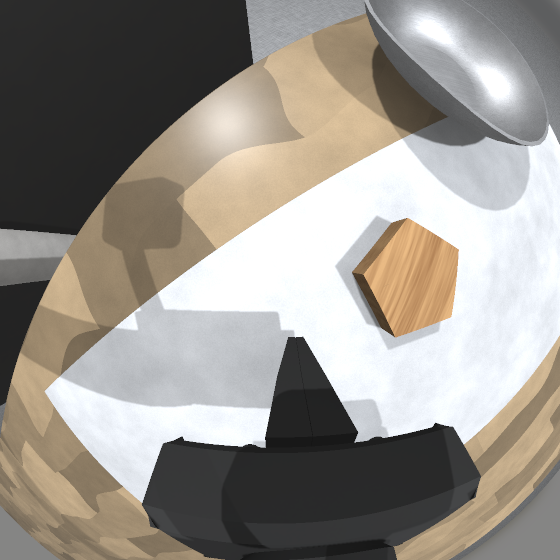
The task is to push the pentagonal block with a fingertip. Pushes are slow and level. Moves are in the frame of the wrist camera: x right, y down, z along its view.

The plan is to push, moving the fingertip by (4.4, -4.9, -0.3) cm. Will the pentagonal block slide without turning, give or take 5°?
No
